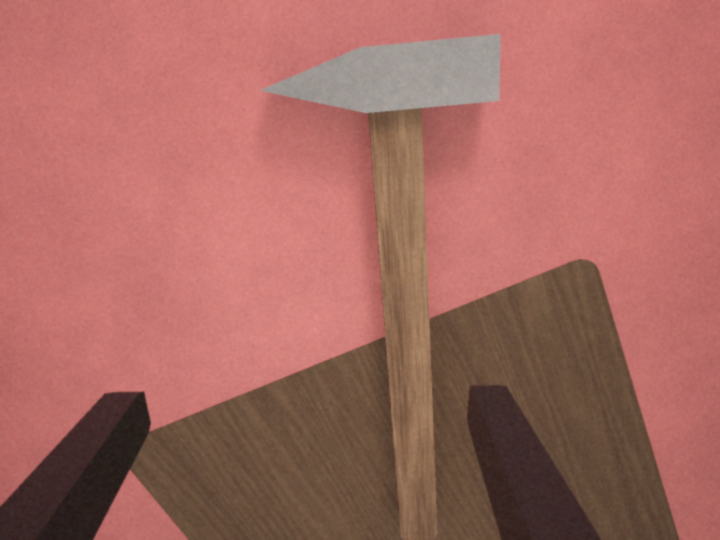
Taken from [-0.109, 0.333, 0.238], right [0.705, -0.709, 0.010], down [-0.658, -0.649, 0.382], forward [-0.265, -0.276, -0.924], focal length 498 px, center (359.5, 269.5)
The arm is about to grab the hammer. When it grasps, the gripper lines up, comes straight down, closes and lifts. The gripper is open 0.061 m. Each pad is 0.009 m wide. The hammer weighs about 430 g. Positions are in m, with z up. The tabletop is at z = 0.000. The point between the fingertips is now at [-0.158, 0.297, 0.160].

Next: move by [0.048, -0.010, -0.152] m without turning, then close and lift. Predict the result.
It's held firmly, and lifts cleanly.

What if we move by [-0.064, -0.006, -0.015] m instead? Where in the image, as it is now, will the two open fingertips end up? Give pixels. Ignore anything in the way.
[41, 531] and [280, 526]

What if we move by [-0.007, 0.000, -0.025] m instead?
[169, 358] and [422, 353]

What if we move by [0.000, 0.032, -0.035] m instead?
[91, 234] and [348, 230]

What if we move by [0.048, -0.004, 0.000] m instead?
[339, 253] and [703, 247]
